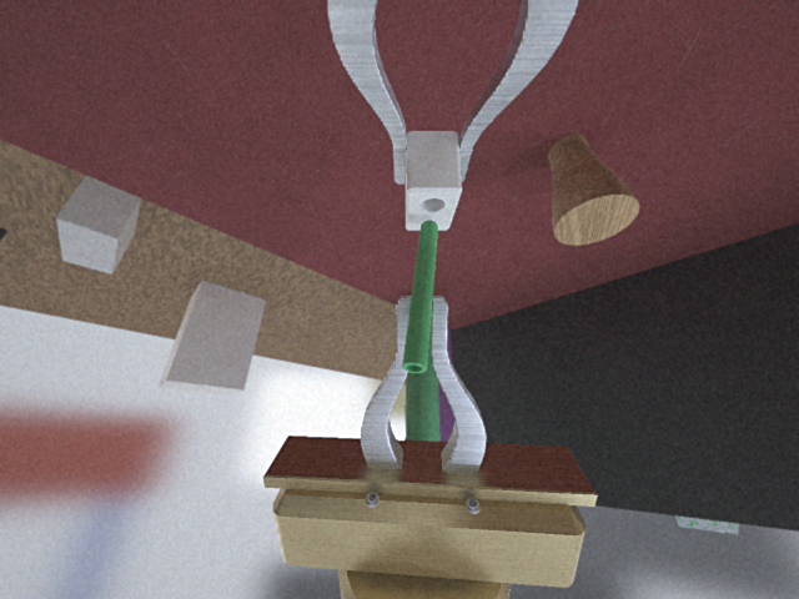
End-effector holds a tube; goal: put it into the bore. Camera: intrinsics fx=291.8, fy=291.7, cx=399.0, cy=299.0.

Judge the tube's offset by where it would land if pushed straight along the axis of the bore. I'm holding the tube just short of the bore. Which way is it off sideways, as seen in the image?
Left.

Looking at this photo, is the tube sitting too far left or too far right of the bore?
It's sitting too far left.

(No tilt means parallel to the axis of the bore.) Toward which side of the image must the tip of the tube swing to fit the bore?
Left

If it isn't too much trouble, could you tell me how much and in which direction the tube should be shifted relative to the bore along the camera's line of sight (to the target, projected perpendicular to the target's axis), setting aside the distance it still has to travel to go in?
7.5 mm toward the camera

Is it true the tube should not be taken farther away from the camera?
Yes

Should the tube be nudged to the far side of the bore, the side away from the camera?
No

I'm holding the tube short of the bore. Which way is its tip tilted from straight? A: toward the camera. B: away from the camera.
B

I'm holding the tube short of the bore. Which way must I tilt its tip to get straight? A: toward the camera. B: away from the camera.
A
